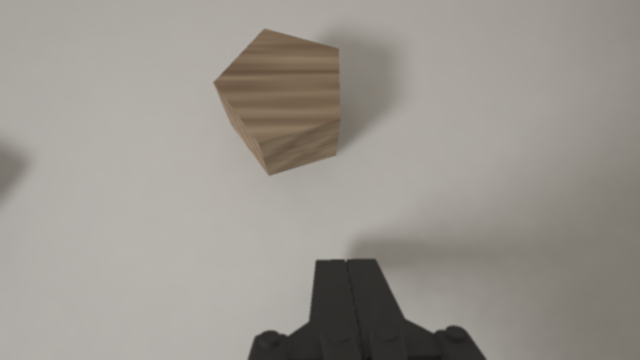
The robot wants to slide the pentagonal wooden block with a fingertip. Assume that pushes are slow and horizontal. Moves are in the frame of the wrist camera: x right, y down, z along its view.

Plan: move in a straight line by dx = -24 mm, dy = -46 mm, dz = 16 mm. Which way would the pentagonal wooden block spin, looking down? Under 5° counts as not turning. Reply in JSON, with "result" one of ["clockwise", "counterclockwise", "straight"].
{"result": "clockwise"}
